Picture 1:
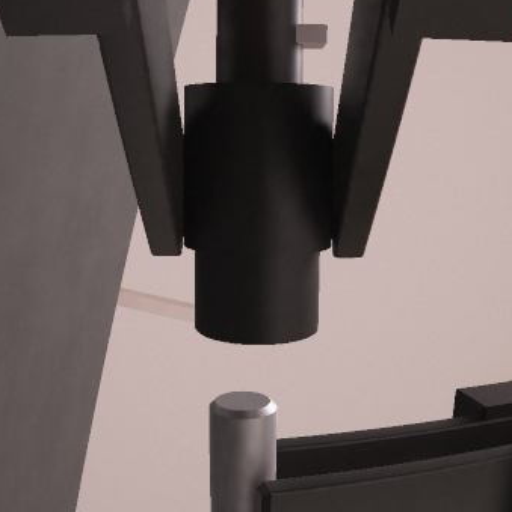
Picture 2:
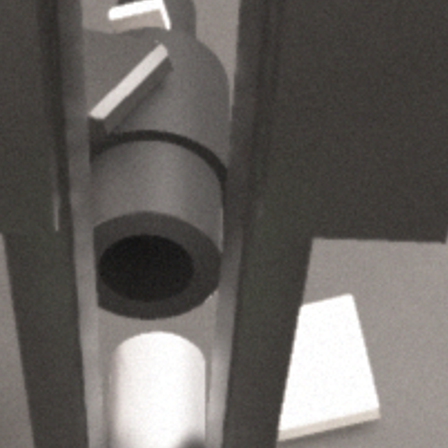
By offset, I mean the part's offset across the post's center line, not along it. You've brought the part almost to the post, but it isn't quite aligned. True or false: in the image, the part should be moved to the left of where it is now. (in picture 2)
False
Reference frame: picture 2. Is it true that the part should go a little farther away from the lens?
Yes
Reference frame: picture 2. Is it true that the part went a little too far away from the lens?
No
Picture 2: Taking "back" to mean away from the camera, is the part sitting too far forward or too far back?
too far forward
